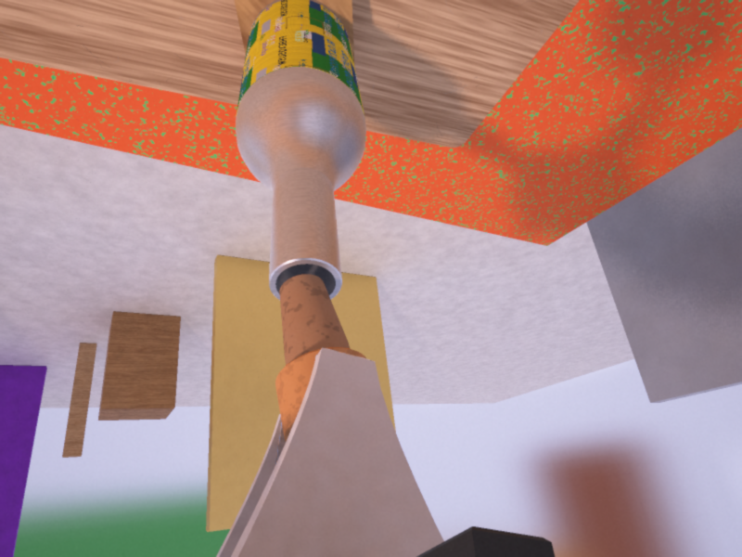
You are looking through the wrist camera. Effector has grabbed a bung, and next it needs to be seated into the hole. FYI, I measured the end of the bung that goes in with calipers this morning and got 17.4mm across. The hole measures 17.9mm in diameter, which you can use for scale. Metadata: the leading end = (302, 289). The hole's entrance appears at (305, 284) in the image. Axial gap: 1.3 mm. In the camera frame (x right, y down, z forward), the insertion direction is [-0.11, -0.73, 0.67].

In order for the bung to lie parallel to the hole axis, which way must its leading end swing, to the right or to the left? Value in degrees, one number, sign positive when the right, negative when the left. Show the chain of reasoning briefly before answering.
Leading end at (302, 289)
20 mm back along its center line: (315, 344)
If it were straight, that would be at (303, 344)
The difference has a component of 12.3 px to the right
At about 3.72 px/mm, that's 12.3 / 3.72 = 3.3 mm
Its back end leans asin(3.3 / 20) = 9° that way, so its leading end points to the left
Final answer: 9

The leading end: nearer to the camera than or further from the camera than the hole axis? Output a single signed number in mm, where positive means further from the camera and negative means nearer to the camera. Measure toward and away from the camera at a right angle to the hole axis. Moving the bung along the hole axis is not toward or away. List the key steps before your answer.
Leading end at (302, 289), hole at (305, 284)
Gap along the axis ≈ 1.3 mm
Pushed straight in, it lands at (302, 286)
Its miss has a component of 1.4 px further from the camera
Scale that way ≈ 2.23 px/mm
Offset = 1.4 / 2.23 = 0.6 mm
Final answer: 0.6
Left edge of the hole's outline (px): (275, 285)
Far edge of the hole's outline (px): (306, 303)
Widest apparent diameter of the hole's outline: 60 px
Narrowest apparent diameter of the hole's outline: 40 px
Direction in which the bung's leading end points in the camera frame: [-0.27, -0.74, 0.62]
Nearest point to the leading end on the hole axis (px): (306, 287)
